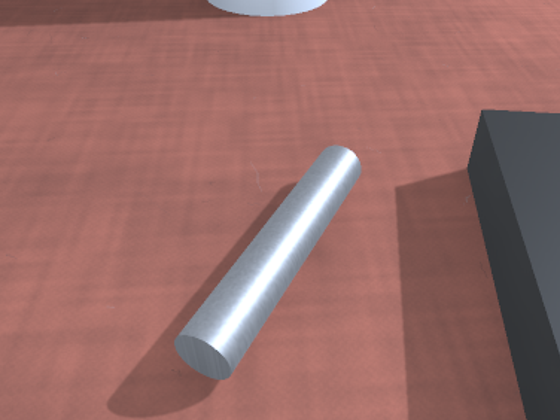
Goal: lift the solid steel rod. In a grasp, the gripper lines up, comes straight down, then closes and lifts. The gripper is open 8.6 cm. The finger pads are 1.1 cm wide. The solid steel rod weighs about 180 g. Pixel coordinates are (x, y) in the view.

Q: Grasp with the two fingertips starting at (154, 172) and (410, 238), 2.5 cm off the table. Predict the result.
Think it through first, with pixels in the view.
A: Way in: clear.
Between the pads: nothing. They close 0.7 cm short of it.
Answer: The fingers miss it, and close on air.
